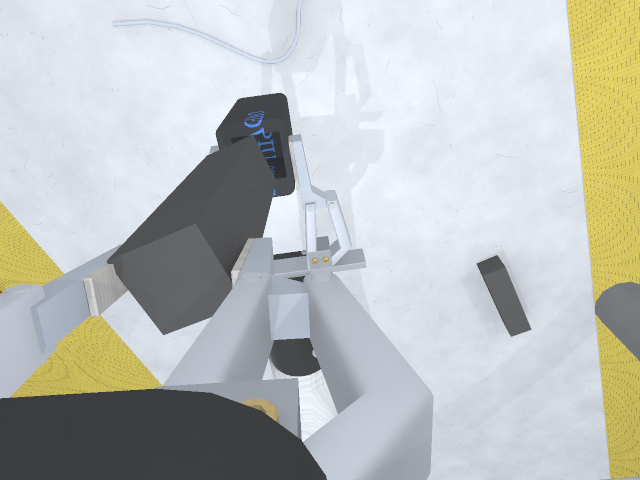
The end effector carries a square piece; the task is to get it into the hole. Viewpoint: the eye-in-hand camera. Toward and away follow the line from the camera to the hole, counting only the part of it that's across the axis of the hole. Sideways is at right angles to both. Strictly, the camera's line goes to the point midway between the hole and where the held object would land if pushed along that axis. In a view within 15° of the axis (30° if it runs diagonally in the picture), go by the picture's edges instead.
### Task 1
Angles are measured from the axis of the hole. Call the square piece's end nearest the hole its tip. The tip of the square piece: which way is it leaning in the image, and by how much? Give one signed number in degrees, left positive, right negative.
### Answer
-3°
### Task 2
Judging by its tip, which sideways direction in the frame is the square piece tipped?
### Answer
Right
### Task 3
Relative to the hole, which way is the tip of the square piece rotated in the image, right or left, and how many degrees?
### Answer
Right, 3 degrees
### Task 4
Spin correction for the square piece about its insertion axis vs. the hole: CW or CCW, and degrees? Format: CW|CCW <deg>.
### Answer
CW 16
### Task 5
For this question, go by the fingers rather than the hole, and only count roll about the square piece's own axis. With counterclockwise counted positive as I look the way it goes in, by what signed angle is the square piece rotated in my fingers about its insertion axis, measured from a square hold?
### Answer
22°
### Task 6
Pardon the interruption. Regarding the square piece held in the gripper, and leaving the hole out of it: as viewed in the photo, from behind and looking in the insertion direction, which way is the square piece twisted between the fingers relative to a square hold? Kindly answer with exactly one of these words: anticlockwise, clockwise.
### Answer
anticlockwise
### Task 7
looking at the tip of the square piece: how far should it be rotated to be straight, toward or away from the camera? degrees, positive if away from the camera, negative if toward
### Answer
-2°
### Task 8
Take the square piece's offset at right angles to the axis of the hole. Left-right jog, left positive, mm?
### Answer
-7.8 mm
